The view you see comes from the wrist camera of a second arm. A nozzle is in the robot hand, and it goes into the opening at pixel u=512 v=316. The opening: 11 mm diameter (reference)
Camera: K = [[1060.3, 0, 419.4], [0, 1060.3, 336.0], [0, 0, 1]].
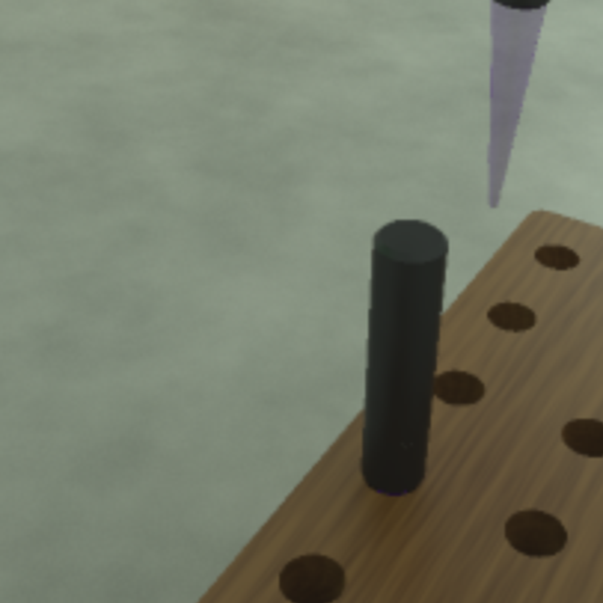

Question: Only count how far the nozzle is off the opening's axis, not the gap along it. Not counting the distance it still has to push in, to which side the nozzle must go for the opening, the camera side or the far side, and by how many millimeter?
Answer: To the camera side, 8 mm.
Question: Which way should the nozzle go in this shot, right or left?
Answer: It should go right.
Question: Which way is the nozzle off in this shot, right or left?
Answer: It's off to the left.
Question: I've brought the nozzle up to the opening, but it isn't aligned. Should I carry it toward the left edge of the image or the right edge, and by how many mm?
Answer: The right edge, 7 mm
